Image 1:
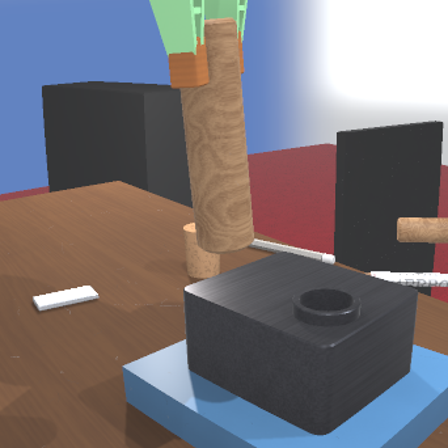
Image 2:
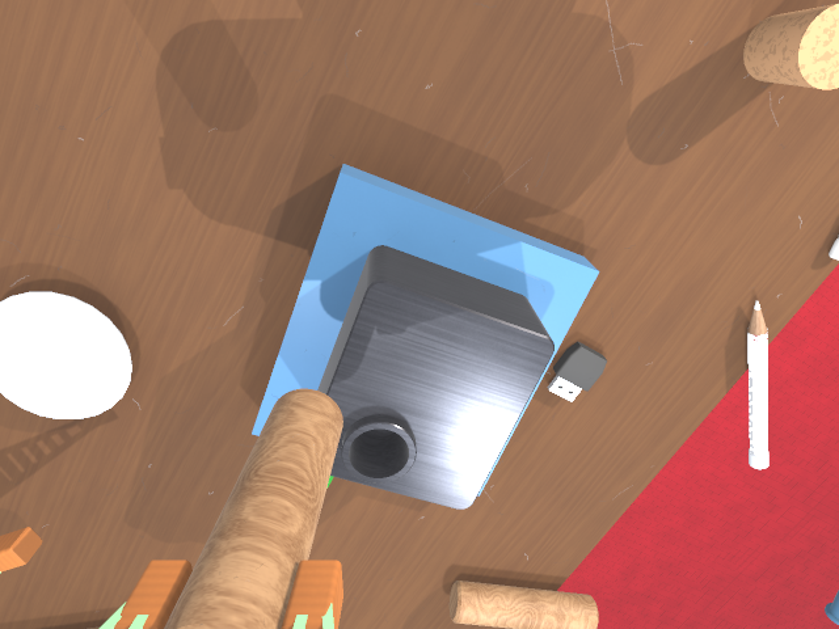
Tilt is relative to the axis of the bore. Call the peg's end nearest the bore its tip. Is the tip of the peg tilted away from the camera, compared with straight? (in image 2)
Yes
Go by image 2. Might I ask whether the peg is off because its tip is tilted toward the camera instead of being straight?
No
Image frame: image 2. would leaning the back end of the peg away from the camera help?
yes
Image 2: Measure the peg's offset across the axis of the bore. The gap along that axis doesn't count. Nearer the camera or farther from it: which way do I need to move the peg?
Farther from it.
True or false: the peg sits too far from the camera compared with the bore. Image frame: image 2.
False
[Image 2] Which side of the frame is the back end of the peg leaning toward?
Left
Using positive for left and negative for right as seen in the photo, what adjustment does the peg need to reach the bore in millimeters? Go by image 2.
-24.1 mm
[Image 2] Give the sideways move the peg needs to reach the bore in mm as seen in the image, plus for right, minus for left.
+24.1 mm
